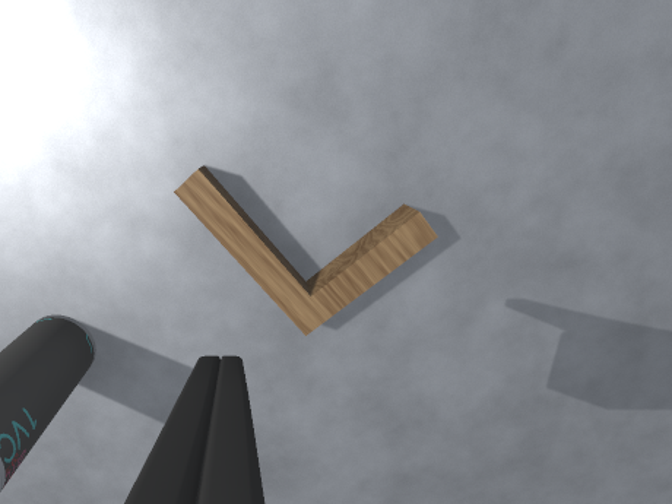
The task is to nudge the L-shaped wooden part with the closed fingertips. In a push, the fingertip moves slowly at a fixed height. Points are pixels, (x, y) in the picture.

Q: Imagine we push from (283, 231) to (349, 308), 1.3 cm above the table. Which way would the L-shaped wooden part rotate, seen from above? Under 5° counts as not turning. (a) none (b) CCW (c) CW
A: a
